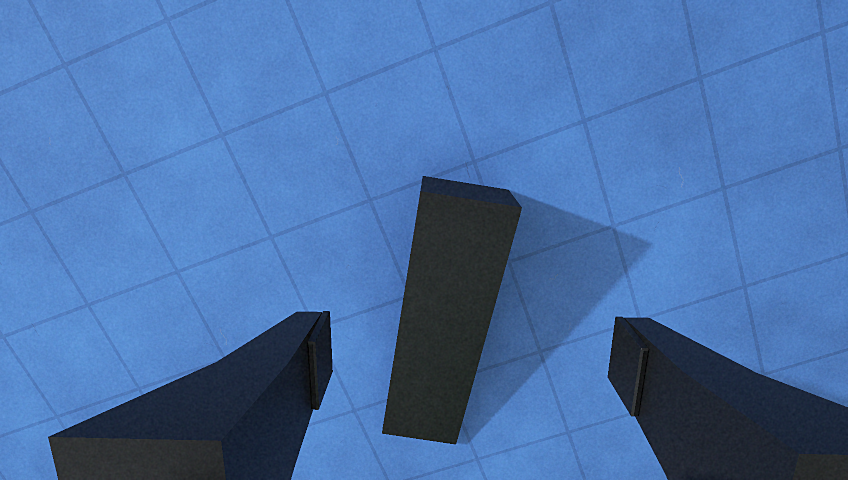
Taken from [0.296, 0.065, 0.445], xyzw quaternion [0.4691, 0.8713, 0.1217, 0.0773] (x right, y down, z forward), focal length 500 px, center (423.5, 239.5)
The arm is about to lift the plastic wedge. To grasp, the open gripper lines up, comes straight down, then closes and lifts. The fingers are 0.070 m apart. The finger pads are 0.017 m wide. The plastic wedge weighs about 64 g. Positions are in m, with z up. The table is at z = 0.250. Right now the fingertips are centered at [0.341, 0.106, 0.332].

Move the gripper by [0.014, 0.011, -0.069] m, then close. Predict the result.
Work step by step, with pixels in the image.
Open fingertips: [372, 299] and [550, 302]
Their height above the table: 0.013 m
Way in: clear.
The fingers overlap it by 0.011 m from their tips.
Width at the pads: 0.036 m
Once gripped, the pads press on it about 5° from head-on.
Weight: about 64 g
Center of mass: [447, 293], 0.002 m horizontally from the middle of where it's gripped
The pads can hold that.
Answer: It's held firmly, and lifts cleanly.
